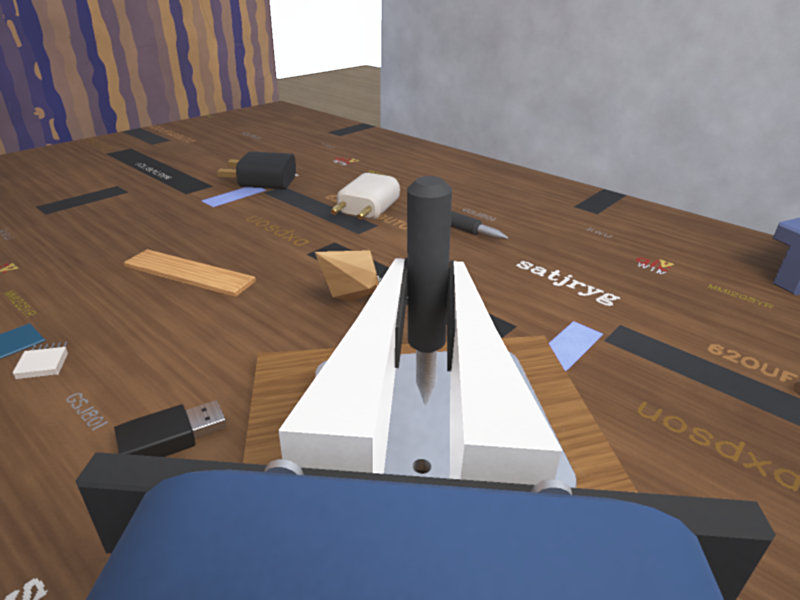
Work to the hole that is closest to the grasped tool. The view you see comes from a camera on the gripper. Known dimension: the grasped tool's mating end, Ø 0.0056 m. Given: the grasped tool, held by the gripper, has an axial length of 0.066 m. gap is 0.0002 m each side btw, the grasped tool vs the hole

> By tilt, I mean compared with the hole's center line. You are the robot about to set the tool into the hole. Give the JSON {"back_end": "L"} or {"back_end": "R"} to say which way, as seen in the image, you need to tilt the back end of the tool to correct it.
{"back_end": "R"}
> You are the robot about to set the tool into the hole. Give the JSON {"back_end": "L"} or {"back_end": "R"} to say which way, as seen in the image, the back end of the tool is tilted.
{"back_end": "L"}
